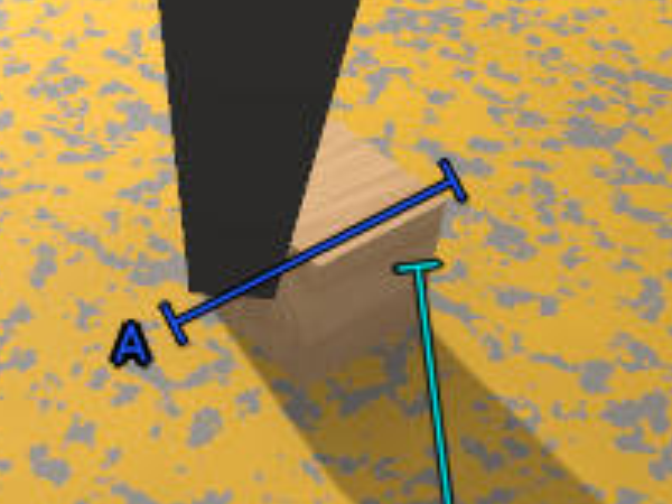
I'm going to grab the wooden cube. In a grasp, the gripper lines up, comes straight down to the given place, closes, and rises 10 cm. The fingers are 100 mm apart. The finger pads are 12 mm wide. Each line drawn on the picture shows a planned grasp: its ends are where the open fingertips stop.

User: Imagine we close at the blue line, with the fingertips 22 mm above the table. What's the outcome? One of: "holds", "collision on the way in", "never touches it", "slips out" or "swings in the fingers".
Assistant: holds
